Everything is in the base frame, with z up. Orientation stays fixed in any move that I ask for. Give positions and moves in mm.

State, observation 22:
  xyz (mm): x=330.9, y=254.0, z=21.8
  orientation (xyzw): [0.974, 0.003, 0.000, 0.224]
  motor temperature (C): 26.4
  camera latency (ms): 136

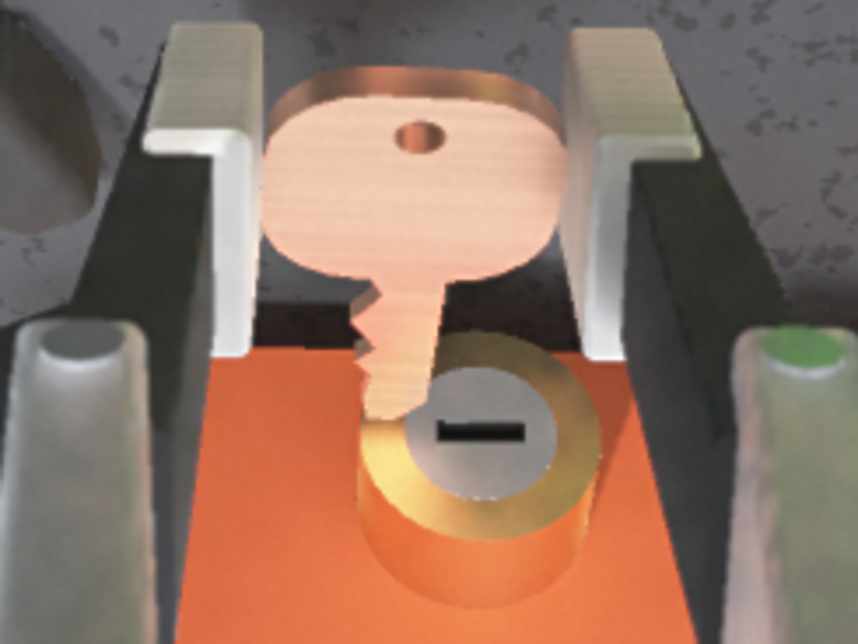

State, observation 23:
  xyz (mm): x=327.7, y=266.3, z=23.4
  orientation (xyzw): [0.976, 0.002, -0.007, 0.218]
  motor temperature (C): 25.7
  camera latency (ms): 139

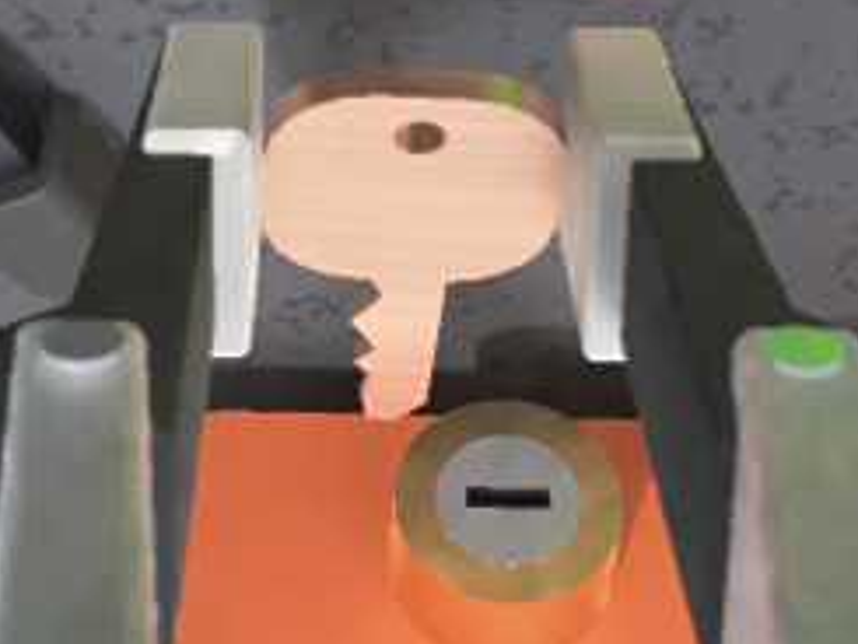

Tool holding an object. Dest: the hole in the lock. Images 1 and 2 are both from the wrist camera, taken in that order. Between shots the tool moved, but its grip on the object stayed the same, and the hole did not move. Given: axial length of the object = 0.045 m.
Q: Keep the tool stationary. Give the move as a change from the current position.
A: x=0.0, y=0.0, z=0.0
